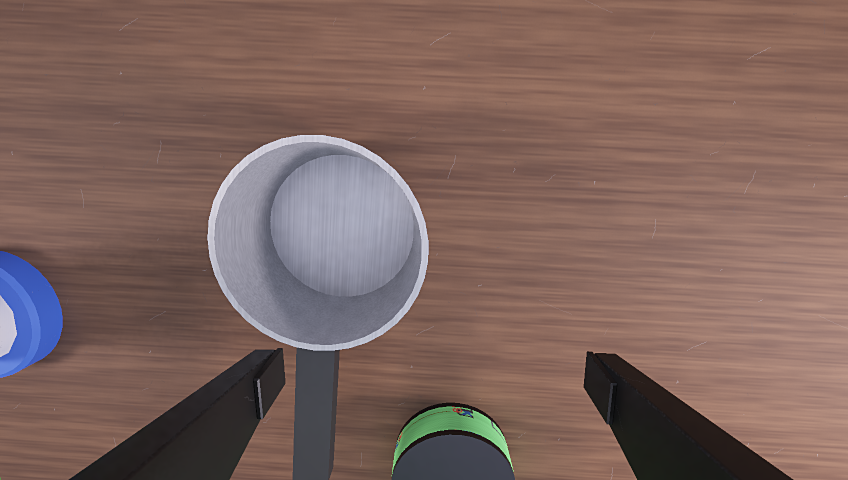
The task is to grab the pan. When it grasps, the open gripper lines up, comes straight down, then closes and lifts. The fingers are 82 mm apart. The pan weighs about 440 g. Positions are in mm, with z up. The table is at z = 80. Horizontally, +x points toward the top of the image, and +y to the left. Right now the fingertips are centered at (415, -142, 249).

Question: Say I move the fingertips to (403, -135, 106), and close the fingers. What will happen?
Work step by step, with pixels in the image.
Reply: Open fingertips: (357, 264) and (489, 264)
Their height above the table: 26 mm
Way in: clear.
The fingers overlap it by 36 mm from their tips.
Width at the pads: 10 mm
Once gripped, the pads press on it about 15° from head-on.
Weight: about 440 g
Center of mass: (333, 245), 53 mm horizontally from the middle of where it's gripped
That's more twist than the pads can resist.
Answer: It swings in the fingers, since they grip too far from its center of mass.
